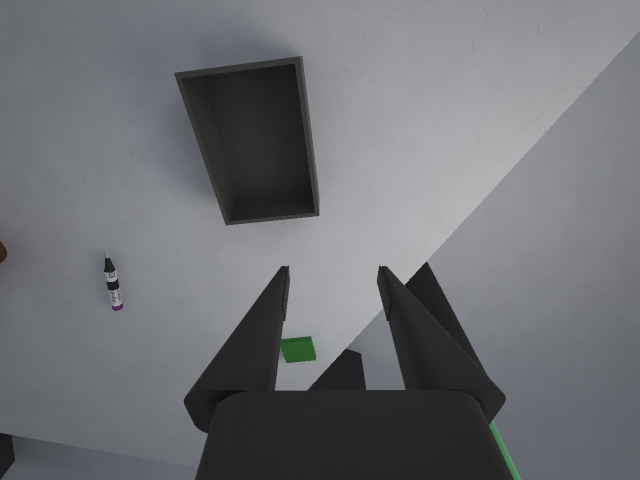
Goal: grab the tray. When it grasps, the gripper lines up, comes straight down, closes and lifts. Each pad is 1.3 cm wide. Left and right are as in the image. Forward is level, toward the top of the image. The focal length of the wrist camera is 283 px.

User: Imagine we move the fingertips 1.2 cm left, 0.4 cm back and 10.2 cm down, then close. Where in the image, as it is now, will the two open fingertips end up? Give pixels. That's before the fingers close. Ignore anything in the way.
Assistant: [286, 205] and [345, 205]

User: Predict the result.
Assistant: The fingers miss it, and close on air.
